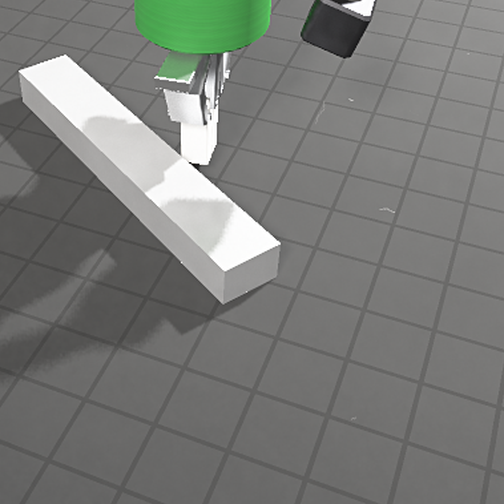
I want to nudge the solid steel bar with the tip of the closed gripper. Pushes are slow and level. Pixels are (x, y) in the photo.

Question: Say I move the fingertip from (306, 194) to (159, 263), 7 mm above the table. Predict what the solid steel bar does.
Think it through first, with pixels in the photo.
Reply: In the photo, it goes mostly left.
The center of mass is at (133, 162). Projected to the push's height, it's at (133, 167).
The push's line passes below the center of mass.
Pushing left, below the center of mass, turns it clockwise.
Answer: It slides, and turns clockwise by about 25° (seen from above).
